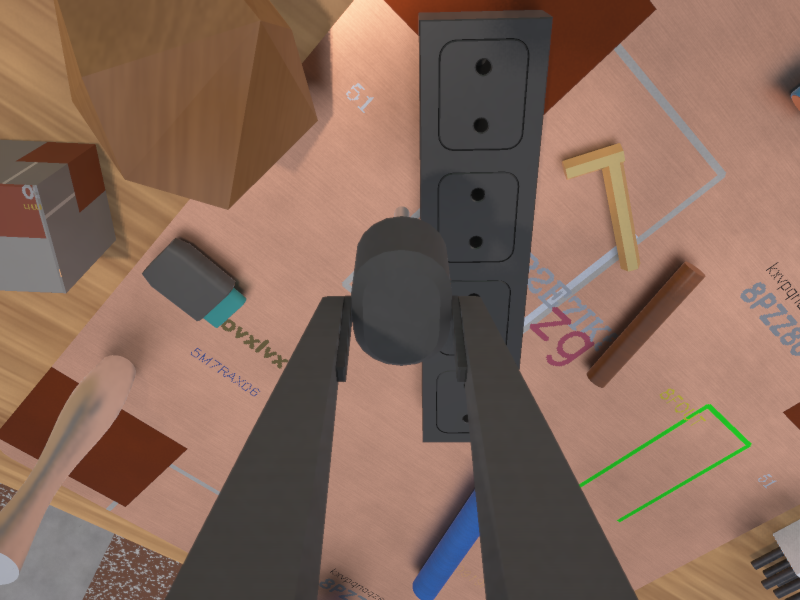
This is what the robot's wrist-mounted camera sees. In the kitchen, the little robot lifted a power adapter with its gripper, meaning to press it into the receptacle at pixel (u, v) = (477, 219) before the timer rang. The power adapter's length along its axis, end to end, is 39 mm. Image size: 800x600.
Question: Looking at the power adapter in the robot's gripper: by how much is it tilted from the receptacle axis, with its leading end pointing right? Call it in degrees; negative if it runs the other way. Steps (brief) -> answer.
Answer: Leading end at [401, 241]
30 mm back along its center line: [401, 297]
If it were straight, that would be at [400, 293]
The difference has a component of 0.7 px right
At about 3.91 px/mm, that's 0.7 / 3.91 = 0.2 mm
Its back end leans asin(0.2 / 30) = 0° that way
Final answer: 0
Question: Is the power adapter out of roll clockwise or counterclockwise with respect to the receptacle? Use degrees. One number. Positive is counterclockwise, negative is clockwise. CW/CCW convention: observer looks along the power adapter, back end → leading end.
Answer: -1
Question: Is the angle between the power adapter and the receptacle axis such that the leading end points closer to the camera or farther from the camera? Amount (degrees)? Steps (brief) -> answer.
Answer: If it were straight, the power adapter would be seen about 26° from end-on
It's seen about 28° from end-on
Its back end leans 28 - 26 = 2° farther from the camera, so its leading end points closer to the camera
Final answer: closer, 2°
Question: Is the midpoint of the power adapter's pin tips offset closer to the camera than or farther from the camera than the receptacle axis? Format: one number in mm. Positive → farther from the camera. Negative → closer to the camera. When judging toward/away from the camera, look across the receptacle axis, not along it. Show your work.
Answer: Leading end at [401, 241], receptacle at [477, 219]
Gap along the axis ≈ 44.6 mm
Pushed straight in, it lands at [403, 186]
Its miss has a component of 40.9 px closer to the camera
Scale that way ≈ 2.56 px/mm
Offset = 40.9 / 2.56 = 16.0 mm
Final answer: -16.0
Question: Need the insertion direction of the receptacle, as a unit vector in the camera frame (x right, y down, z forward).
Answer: [0.01, -0.51, 0.86]
